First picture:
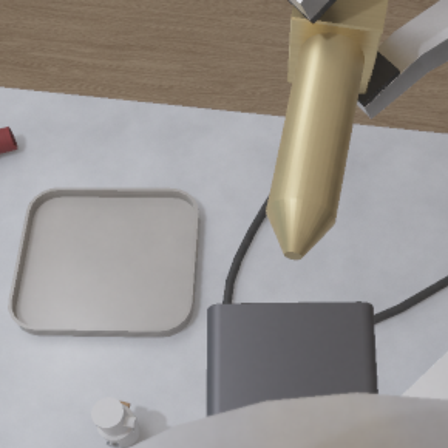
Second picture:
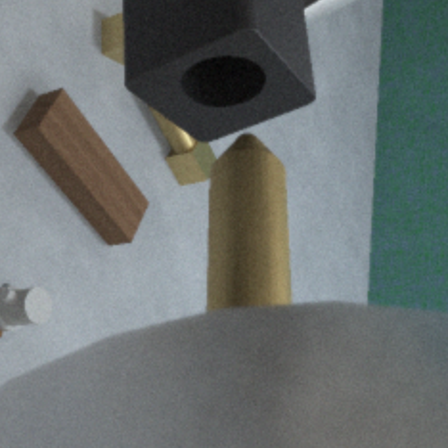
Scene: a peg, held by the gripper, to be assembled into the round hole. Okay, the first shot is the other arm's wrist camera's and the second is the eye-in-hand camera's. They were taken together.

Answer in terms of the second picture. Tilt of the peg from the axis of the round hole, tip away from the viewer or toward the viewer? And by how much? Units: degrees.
Away, 11°
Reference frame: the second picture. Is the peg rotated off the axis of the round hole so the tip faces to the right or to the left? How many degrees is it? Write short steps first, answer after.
Tip at [247, 139]
50 mm back along its center line: [249, 299]
If it were straight, that would be at [263, 313]
The difference has a component of 13.5 px to the left
At about 4.08 px/mm, that's 13.5 / 4.08 = 3.3 mm
Its tail end leans asin(3.3 / 50) = 4° that way, so its tip points to the right
=> Right, 4°
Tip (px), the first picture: [293, 256]
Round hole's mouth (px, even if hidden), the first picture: [302, 324]
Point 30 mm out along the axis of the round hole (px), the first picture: [300, 228]
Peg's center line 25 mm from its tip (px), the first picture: [308, 177]
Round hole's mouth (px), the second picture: [223, 82]
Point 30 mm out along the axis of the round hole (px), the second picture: [231, 176]
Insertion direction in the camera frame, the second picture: [-0.07, -0.93, 0.36]
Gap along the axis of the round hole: 19.1 mm
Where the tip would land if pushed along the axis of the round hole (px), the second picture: [241, 81]
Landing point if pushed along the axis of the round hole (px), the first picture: [294, 319]
